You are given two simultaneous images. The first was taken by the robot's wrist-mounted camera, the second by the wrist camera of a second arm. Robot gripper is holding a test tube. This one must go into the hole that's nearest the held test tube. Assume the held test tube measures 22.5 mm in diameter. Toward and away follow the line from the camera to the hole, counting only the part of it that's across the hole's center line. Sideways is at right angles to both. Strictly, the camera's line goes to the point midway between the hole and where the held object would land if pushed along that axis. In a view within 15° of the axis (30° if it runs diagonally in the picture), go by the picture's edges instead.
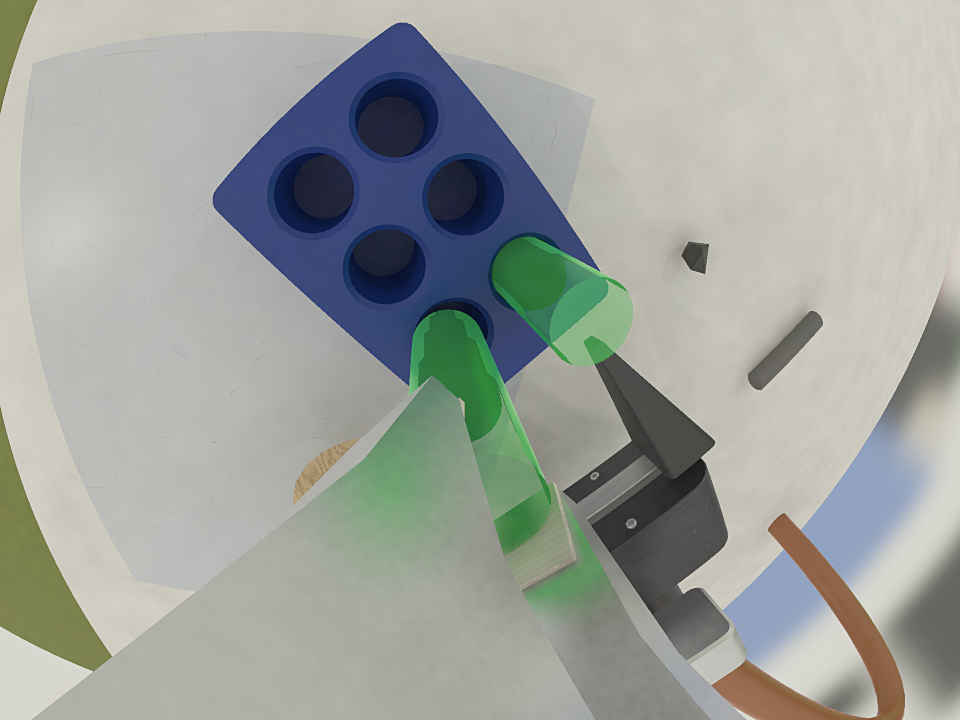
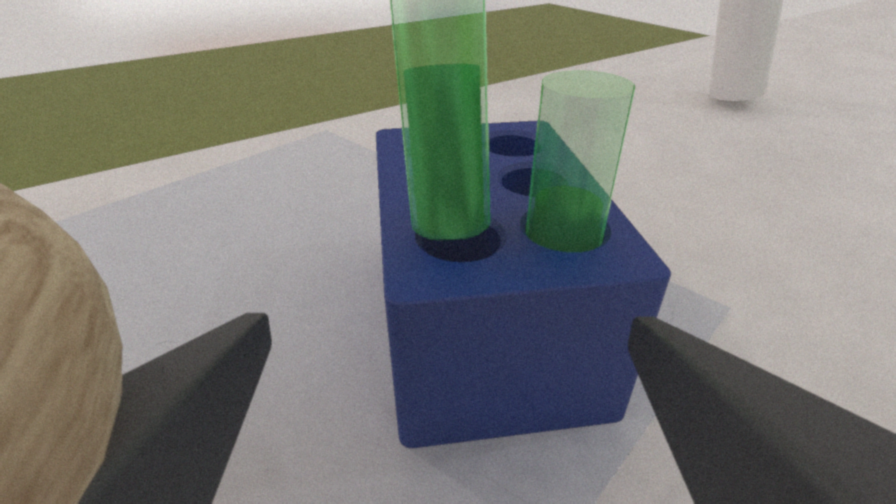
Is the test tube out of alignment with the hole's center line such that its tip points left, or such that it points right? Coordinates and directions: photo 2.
right
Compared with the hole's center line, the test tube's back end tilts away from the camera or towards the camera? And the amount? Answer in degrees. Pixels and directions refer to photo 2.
9° away
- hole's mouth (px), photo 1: (454, 336)
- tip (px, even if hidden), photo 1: (447, 343)
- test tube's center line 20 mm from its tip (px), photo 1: (452, 367)
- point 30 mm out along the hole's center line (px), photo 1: (478, 383)
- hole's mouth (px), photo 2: (460, 234)
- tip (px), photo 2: (451, 225)
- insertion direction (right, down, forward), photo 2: [0.00, 0.81, 0.58]
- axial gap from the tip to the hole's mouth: 3 mm
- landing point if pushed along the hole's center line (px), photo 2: (451, 233)
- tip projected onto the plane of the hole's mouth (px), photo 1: (446, 339)
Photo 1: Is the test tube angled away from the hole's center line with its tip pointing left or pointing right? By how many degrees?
5° right
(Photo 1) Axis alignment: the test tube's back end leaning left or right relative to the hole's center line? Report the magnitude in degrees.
5° left
